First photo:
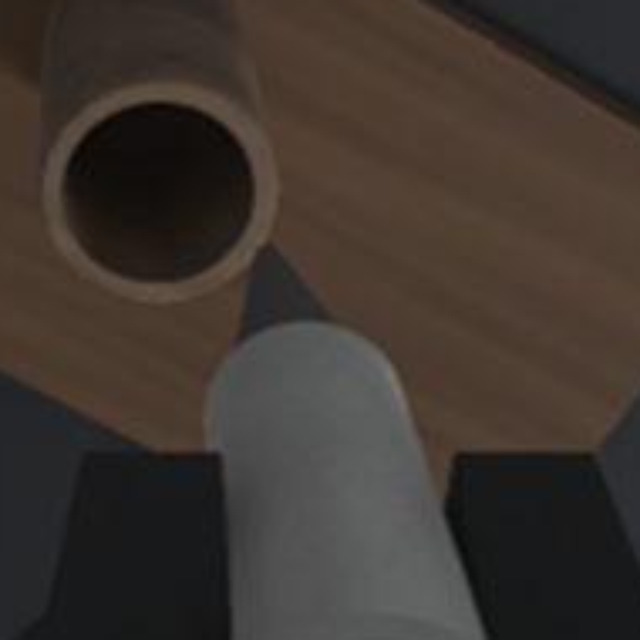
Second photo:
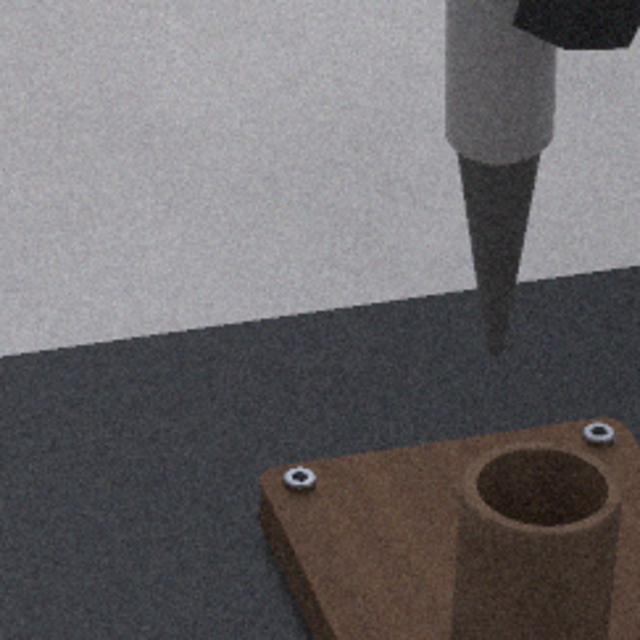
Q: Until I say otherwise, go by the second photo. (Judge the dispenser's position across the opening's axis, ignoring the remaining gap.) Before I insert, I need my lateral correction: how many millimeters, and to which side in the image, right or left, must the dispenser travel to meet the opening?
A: 7.5 mm, right

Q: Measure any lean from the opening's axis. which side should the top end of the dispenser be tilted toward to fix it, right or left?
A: right

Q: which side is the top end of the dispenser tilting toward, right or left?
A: left

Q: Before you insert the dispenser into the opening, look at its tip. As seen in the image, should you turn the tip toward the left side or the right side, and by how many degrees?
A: The left side, 3 degrees

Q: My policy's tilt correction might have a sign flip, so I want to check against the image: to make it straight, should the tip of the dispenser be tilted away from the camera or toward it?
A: The tip should be tilted toward the camera.

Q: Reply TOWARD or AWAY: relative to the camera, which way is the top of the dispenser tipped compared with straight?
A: TOWARD

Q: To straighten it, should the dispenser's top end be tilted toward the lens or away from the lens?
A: Away from the lens, 4 degrees.

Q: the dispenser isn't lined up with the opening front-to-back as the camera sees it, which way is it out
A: back, away from the camera
